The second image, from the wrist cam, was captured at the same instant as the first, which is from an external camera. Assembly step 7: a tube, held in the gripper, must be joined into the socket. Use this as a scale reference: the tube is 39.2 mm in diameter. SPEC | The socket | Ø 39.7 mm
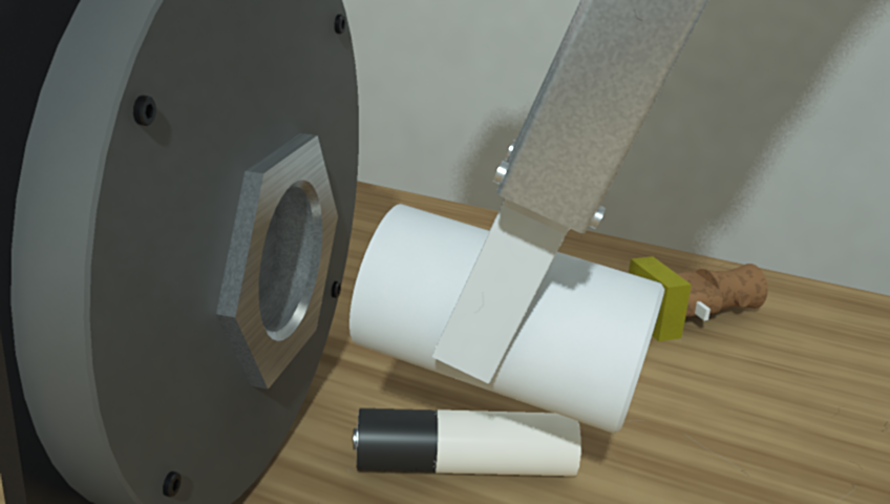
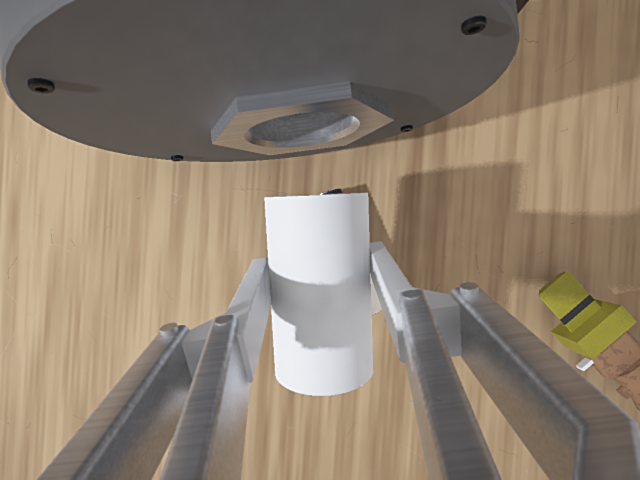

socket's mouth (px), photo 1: (293, 260)
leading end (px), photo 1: (381, 274)
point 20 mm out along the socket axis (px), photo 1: (363, 272)
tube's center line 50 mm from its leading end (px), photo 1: (560, 333)
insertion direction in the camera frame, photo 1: [-0.97, -0.15, 0.20]
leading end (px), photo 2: (316, 195)
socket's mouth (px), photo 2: (302, 132)
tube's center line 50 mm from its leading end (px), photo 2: (322, 321)
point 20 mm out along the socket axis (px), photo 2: (308, 184)
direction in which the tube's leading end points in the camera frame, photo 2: [-0.05, -0.99, -0.13]
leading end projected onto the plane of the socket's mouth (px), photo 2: (308, 132)
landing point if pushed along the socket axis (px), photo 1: (296, 260)

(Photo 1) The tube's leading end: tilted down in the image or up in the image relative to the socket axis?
up

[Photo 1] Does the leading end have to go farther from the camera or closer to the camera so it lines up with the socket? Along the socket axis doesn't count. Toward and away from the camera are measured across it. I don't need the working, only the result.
closer
